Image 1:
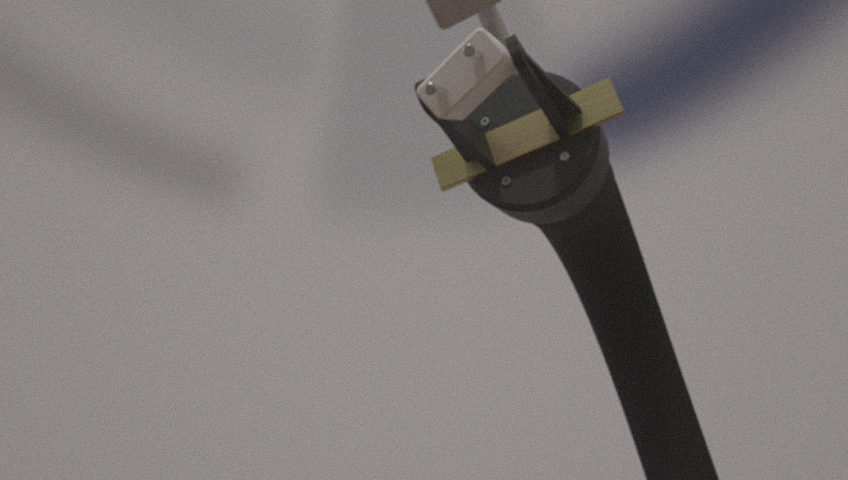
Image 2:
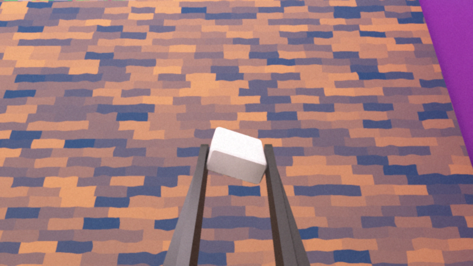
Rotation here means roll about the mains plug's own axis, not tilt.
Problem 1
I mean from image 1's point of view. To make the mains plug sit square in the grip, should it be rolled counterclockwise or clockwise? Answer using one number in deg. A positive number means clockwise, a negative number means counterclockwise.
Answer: 19
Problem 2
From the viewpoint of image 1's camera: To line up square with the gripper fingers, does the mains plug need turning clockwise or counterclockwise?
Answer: Clockwise
